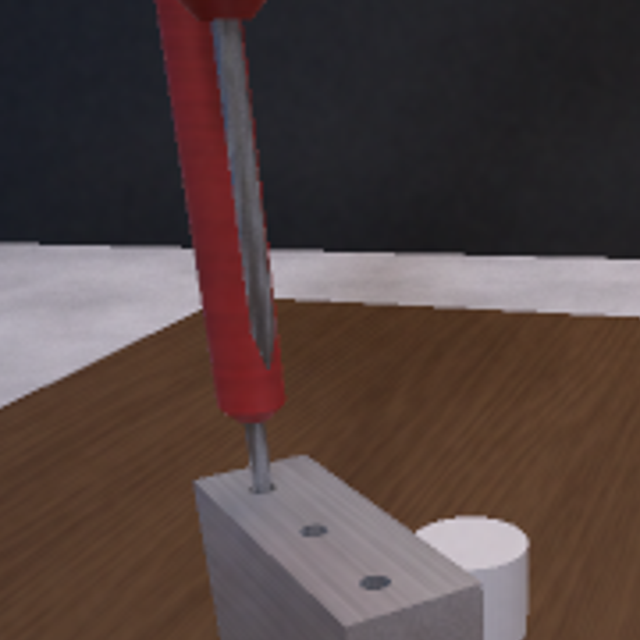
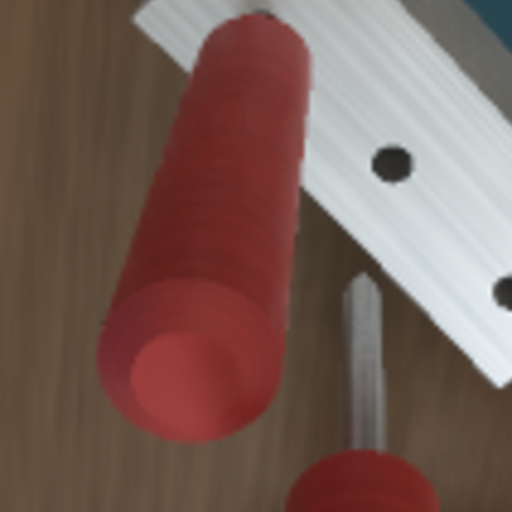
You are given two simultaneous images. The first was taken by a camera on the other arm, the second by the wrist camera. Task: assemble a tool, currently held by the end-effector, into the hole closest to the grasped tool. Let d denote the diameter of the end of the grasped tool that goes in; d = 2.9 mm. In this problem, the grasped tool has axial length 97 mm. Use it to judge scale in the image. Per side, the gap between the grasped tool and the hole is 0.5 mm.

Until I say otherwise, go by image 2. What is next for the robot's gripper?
Move the tool 2.8 mm right and 2.0 mm towards the camera. Then push it straight in.
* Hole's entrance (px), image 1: (313, 531)
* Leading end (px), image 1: (268, 368)
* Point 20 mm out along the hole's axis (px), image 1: (297, 383)
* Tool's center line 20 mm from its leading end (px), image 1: (246, 188)
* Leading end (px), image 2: (362, 276)
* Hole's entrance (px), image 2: (392, 164)
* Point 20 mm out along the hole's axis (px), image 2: (396, 242)
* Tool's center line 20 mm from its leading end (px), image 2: (362, 385)
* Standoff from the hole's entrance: 22.4 mm
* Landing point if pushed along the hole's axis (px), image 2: (362, 185)
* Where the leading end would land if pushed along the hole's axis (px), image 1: (288, 536)
